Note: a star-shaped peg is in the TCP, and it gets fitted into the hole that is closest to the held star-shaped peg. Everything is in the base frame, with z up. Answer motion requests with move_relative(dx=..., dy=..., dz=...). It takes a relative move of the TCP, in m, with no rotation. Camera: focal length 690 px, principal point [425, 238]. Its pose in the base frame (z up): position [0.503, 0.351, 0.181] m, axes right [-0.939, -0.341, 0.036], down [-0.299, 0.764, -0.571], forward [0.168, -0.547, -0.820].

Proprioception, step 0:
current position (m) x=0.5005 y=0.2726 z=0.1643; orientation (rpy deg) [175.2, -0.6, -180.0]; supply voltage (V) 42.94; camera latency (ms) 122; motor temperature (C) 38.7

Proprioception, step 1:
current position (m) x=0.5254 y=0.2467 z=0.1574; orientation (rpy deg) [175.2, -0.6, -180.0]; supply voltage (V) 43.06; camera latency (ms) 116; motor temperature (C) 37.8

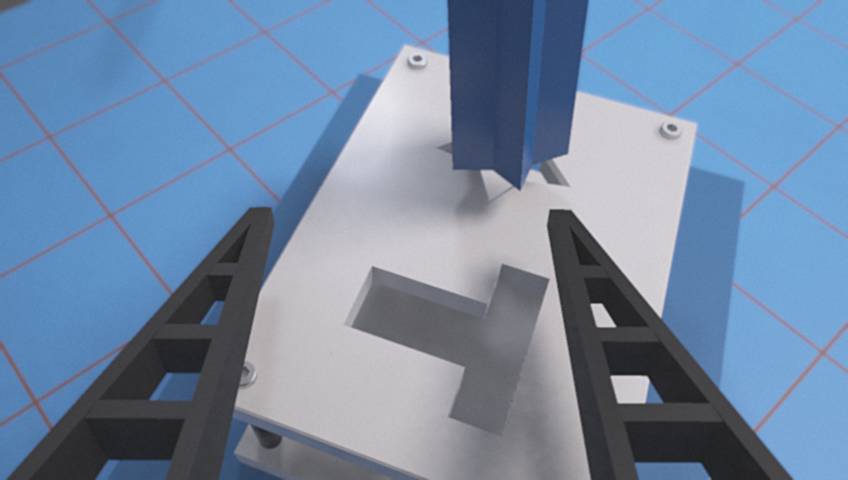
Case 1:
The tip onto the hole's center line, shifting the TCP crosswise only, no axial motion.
move_relative(dx=0.0002, dy=-0.0051, dz=0.0000)
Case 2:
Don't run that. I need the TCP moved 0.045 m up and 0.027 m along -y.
move_relative(dx=0.0000, dy=-0.0270, dz=0.0450)
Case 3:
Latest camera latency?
116 ms
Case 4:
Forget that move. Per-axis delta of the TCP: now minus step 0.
x=0.0249 y=-0.0259 z=-0.0069
